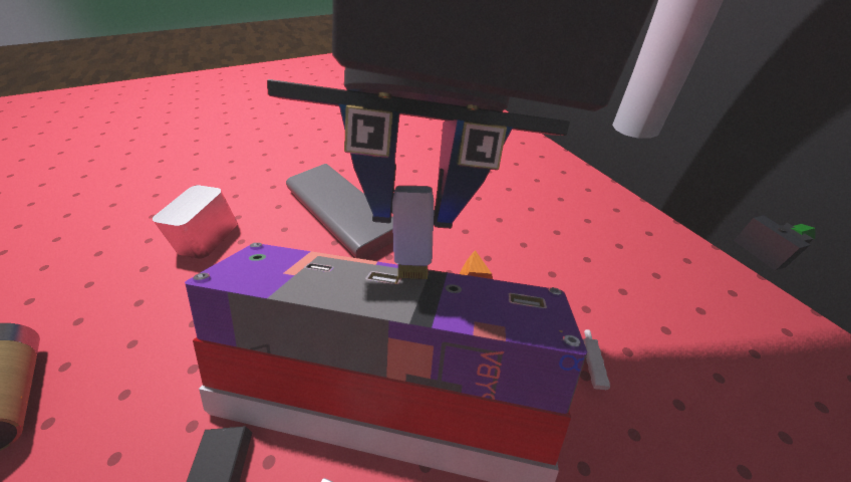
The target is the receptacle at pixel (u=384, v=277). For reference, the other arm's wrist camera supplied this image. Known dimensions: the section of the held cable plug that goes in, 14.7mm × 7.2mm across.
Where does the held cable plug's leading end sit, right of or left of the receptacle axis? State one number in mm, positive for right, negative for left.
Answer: 14.5

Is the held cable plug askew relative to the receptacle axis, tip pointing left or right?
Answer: Right

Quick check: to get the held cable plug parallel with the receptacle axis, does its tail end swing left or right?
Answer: Right

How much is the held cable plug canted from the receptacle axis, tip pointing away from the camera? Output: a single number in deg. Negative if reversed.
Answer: 5

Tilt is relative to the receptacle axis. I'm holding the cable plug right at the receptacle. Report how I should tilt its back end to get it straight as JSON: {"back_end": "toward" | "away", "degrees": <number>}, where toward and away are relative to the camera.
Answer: {"back_end": "away", "degrees": 5}
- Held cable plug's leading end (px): [413, 274]
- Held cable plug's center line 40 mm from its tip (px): [413, 200]
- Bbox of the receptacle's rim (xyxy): [367, 271, 400, 283]
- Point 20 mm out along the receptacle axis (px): [385, 241]
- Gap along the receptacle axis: 1.7 mm
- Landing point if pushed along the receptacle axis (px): [413, 277]
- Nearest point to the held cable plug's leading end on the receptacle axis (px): [384, 274]
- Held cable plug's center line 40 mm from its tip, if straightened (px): [418, 198]
